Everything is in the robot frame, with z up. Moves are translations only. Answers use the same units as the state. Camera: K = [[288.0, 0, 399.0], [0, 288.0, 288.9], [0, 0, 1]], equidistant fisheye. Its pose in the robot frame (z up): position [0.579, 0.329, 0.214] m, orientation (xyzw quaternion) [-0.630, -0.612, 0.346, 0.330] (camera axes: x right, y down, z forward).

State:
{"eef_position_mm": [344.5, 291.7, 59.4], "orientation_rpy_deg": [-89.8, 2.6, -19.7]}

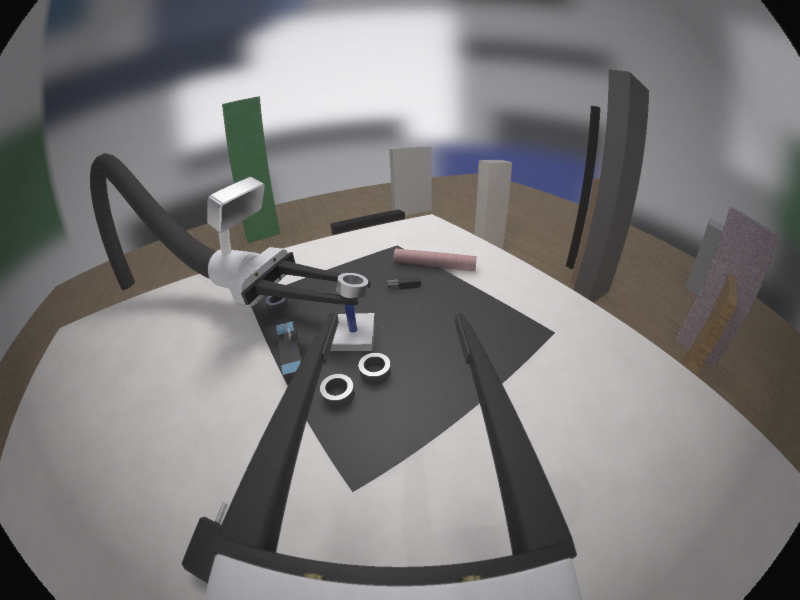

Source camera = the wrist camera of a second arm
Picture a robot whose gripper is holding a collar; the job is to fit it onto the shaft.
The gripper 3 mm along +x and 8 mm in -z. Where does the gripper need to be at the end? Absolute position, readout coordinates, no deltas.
[347.5, 291.7, 51.4]
